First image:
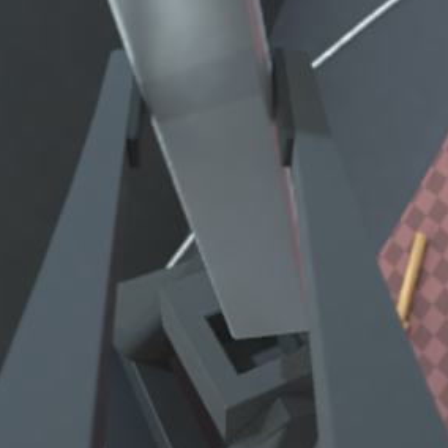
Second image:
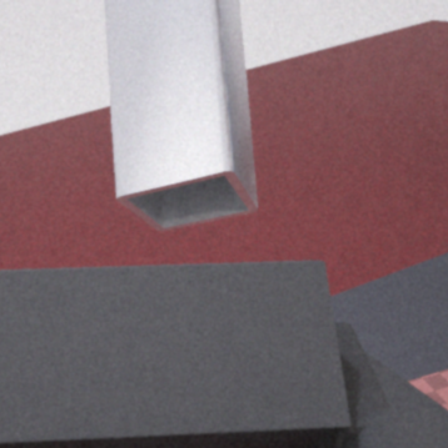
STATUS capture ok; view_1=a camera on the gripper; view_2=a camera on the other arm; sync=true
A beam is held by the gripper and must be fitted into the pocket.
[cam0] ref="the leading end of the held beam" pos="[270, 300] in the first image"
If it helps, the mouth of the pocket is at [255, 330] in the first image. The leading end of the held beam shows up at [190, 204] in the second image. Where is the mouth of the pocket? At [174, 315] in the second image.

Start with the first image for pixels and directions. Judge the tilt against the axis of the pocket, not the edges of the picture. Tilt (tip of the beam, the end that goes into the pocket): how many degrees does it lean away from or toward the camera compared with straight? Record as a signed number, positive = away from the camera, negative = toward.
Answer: 5°
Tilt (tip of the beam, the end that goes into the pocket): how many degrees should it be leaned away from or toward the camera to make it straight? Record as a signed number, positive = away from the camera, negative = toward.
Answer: -5°
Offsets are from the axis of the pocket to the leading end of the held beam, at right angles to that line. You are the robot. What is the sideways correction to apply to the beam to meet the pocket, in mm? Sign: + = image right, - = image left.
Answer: -3.0 mm
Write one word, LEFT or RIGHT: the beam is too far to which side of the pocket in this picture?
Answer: RIGHT
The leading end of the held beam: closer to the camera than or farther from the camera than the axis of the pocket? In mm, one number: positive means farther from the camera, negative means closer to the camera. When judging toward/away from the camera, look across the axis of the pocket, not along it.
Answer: -3.1
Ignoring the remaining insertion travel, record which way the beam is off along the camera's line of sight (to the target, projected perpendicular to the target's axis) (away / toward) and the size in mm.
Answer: Toward, 3.1 mm
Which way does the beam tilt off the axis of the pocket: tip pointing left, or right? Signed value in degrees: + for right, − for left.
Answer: 10
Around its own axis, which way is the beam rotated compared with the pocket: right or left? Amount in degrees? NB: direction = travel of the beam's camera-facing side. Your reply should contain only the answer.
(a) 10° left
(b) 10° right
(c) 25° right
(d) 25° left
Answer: d
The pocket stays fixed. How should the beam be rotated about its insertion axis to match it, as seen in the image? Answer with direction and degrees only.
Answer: counterclockwise 25 degrees
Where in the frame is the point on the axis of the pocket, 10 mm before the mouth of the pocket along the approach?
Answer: [257, 311]
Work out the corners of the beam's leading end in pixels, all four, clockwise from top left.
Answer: [229, 272], [305, 262], [313, 330], [232, 339]
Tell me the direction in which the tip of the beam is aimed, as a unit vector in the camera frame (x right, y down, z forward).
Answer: [0.18, 0.73, 0.66]
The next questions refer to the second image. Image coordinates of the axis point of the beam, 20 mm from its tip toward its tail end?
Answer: [182, 96]
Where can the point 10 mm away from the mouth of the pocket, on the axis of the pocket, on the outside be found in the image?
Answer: [170, 259]
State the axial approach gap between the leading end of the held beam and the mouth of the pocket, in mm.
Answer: 20.8
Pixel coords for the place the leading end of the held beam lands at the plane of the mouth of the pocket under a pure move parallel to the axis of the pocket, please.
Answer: [199, 316]
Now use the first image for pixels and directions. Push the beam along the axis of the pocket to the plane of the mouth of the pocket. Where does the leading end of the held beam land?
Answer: [265, 341]
